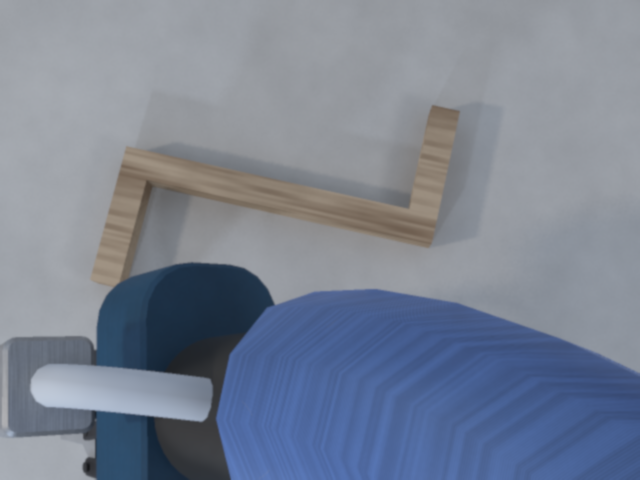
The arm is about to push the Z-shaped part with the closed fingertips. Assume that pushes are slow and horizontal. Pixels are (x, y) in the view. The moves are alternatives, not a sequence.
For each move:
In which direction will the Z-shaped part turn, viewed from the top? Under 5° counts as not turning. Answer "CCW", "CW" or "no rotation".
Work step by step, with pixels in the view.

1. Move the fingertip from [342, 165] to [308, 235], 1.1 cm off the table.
Center of mass: [278, 197]
Looking along the push, its line passes 2.3 cm left of the center of mass.
Pushing on the left turns it clockwise.
Answer: CW

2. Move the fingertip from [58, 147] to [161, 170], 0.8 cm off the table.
Center of mass: [278, 197]
Looking along the push, its line passes 0.1 cm left of the center of mass.
That leaves almost no lever to turn it.
Answer: no rotation

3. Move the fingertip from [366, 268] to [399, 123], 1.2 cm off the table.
Center of mass: [278, 197]
Looking along the push, its line passes 5.4 cm right of the center of mass.
Pushing on the right turns it counterclockwise.
Answer: CCW

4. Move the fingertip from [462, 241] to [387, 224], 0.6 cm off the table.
Center of mass: [278, 197]
Looking along the push, its line passes 0.1 cm left of the center of mass.
That leaves almost no lever to turn it.
Answer: no rotation
